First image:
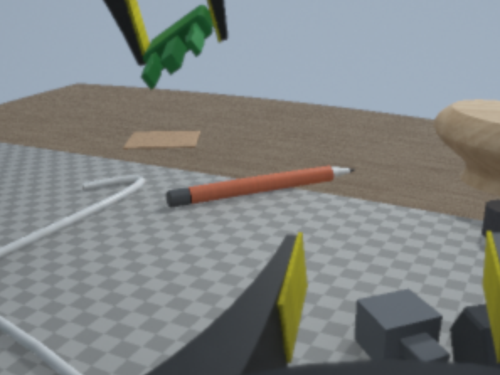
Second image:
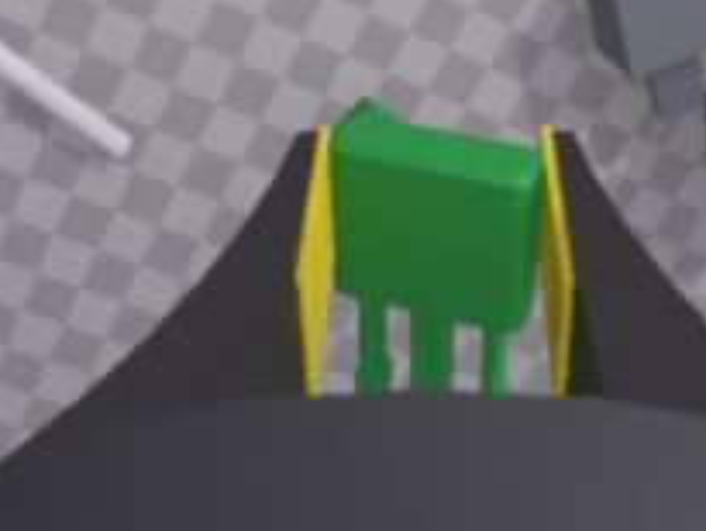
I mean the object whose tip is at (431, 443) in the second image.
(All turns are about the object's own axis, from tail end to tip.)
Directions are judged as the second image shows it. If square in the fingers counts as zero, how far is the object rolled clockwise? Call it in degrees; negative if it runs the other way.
19.6
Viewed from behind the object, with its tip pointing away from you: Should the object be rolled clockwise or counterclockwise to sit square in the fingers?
counterclockwise
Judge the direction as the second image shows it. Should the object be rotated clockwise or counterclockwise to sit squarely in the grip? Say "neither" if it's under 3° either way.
counterclockwise
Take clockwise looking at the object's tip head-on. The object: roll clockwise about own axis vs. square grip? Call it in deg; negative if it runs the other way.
-19.6
